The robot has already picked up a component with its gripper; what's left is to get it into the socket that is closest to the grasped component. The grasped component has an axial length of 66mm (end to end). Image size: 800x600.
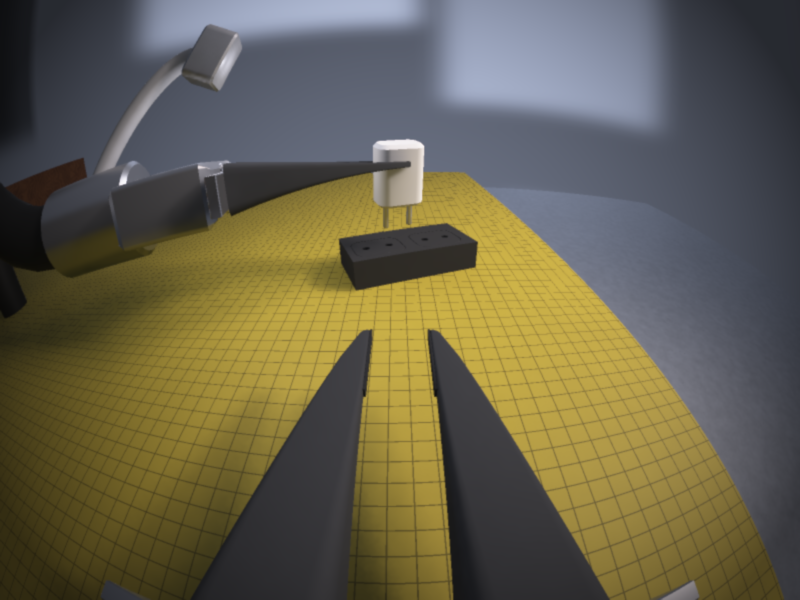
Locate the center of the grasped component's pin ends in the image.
[397, 225]
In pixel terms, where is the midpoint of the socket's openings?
[377, 246]
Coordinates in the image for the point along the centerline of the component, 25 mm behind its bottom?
[397, 195]
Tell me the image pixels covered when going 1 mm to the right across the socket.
1.3
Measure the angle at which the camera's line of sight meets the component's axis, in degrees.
65.4
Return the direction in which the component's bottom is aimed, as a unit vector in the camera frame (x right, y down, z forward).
[-0.02, 0.79, 0.61]
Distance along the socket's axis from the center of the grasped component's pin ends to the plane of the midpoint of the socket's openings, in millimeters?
17 mm
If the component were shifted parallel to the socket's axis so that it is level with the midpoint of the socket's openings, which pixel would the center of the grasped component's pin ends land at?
[397, 245]
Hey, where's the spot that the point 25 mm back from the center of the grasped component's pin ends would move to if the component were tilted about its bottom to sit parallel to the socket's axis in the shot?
[396, 194]
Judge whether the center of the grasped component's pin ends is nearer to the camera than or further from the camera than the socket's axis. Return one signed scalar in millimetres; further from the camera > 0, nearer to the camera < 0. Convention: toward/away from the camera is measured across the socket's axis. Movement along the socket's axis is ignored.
0
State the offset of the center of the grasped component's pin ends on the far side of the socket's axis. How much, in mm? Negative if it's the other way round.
0
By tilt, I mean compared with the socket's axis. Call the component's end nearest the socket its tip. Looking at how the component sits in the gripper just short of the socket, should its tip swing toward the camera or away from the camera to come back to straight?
Its tip should swing 6.6° toward the camera.
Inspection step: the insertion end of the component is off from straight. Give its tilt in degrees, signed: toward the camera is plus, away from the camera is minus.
-6.6°
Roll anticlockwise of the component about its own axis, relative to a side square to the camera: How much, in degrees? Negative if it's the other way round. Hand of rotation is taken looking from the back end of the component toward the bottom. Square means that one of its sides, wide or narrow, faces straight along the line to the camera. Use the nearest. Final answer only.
21.0
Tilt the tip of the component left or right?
Right
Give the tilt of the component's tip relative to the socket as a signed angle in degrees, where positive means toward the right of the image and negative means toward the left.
-1.6°
